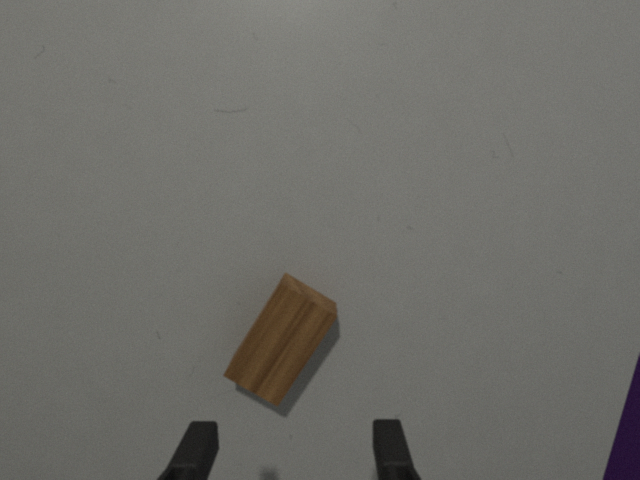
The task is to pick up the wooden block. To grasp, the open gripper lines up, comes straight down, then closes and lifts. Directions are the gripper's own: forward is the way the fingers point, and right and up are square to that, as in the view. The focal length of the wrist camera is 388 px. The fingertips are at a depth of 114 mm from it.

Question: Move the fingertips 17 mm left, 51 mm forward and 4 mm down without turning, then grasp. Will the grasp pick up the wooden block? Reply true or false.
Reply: false

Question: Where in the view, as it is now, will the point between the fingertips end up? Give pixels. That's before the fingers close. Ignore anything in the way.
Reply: [265, 362]

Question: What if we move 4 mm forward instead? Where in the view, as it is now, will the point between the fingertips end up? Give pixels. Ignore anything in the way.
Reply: [296, 424]

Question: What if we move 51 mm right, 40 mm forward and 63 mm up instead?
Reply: [438, 205]

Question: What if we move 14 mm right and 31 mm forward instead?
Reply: [339, 377]

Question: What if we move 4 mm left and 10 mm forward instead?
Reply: [285, 413]

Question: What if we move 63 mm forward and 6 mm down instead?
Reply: [306, 353]

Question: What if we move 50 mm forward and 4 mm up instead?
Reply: [304, 344]

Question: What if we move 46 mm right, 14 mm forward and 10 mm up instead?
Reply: [439, 375]

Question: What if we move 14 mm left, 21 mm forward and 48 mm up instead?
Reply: [251, 260]
